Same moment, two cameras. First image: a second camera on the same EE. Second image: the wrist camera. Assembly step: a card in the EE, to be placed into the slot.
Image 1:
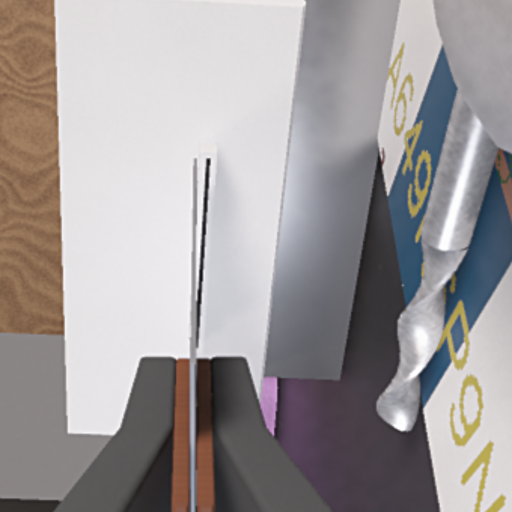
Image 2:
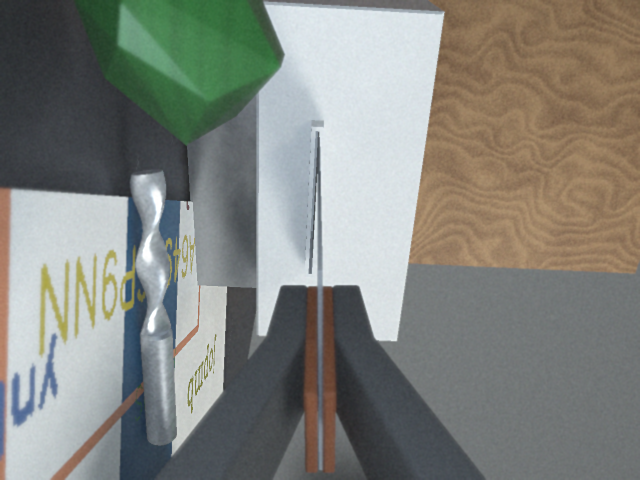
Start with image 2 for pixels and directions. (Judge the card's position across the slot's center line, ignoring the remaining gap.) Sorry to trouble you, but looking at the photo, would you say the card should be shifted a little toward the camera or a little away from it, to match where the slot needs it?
toward

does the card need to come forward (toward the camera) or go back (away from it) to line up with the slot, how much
forward, 1 mm

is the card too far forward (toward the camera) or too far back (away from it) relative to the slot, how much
too far back, 1 mm

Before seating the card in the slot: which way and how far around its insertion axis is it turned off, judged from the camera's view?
counterclockwise 3°

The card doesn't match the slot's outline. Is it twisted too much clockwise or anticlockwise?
anticlockwise

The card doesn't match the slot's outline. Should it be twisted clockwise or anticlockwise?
clockwise

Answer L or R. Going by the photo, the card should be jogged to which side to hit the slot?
L
